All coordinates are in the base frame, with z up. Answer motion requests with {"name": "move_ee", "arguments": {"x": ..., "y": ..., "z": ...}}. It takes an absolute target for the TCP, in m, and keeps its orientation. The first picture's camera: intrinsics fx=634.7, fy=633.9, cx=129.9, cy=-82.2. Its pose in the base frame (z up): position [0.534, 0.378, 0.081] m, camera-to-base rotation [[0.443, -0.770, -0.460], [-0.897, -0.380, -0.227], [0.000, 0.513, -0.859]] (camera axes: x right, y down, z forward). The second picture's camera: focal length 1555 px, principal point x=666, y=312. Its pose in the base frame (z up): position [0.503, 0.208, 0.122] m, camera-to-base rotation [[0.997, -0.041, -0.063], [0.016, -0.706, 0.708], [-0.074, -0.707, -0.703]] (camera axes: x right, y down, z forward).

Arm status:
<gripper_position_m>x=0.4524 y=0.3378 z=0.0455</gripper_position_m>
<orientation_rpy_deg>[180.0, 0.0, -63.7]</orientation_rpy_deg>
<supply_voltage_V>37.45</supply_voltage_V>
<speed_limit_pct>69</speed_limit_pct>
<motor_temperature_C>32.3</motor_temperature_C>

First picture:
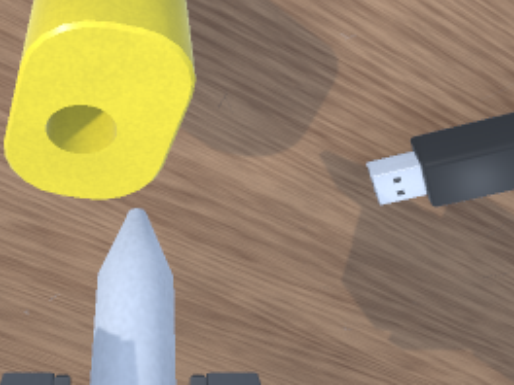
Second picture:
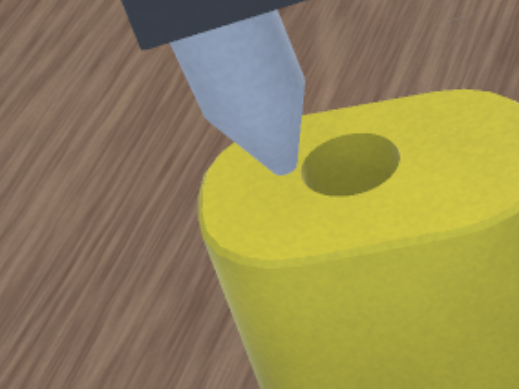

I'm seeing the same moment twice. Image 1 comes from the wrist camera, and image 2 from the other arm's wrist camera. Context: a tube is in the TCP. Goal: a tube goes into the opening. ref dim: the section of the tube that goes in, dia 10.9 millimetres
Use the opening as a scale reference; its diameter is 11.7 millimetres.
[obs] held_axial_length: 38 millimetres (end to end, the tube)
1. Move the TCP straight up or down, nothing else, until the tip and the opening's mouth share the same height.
{"name": "move_ee", "arguments": {"x": 0.4524, "y": 0.3378, "z": 0.0361}}
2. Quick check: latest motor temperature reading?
32.3 C
